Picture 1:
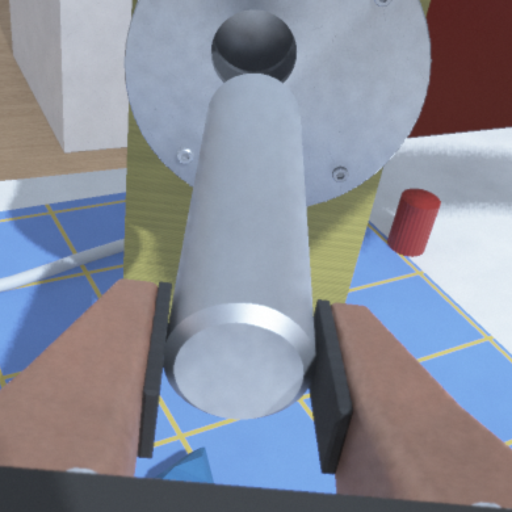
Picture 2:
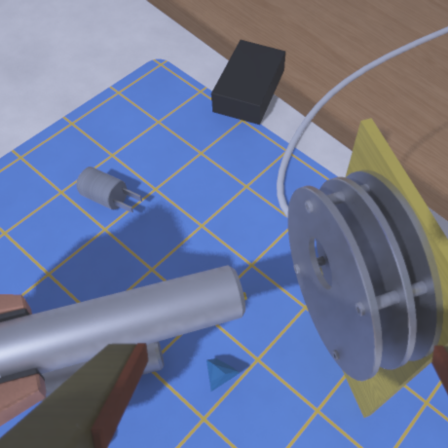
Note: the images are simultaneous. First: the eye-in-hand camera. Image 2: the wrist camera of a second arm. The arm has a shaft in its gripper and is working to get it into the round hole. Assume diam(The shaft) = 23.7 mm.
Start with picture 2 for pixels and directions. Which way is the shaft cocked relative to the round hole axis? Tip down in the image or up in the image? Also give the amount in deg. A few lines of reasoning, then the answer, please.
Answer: Tip at (238, 290)
50 mm back along its center line: (122, 321)
If it were straight, that would be at (124, 327)
The difference has a component of 6.1 px up in the image
At about 2.42 px/mm, that's 6.1 / 2.42 = 2.5 mm
Its tail end leans asin(2.5 / 50) = 3° that way, so its tip points down in the image
Answer: Down, 3°
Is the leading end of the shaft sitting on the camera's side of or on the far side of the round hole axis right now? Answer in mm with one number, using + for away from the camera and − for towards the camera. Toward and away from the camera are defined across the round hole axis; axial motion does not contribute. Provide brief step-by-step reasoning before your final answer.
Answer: Picture 2: tip at (238, 290), round hole at (320, 263)
Picture 1: tip at (253, 116), round hole at (253, 53)
Let g be the gap along the axis, d the offset away from picture 2's camera, and s the offset downward in picture 2
s ≈ 0.4 mm
In picture 2 it looks 37.2 mm out along the axis: 0.95 g + 0.3 d = 37.2
In picture 1 it looks 15.0 mm out along the axis: 0.36 g + 0.78 d + 0.51 s = 15.0
Solving: g = 38.8 mm, d = 1.0 mm
Answer: 1.0
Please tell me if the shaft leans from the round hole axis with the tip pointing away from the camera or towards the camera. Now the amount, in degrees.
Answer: Away, 1°
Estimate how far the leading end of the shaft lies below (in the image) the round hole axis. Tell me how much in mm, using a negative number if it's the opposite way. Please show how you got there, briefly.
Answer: Tip at (238, 290), round hole at (320, 263)
Gap along the axis ≈ 38.6 mm
Pushed straight in, it lands at (319, 264)
Its miss has a component of 0.9 px down in the image
Scale that way ≈ 2.21 px/mm
Offset = 0.9 / 2.21 = 0.4 mm
Answer: 0.4
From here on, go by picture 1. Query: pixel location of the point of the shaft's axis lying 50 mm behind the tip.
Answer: (248, 215)
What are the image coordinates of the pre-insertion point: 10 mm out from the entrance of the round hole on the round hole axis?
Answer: (254, 67)
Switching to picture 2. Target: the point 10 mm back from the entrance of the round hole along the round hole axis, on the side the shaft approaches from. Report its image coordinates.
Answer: (299, 269)
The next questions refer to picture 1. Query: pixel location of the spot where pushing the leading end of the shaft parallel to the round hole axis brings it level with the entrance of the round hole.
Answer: (253, 57)
